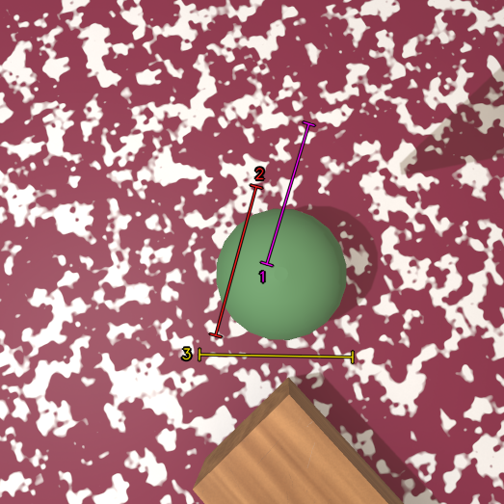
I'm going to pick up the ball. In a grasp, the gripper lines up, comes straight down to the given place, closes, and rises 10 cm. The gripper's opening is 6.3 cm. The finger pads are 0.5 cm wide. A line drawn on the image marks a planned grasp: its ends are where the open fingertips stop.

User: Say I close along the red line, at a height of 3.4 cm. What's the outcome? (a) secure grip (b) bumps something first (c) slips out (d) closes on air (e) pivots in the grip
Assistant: c
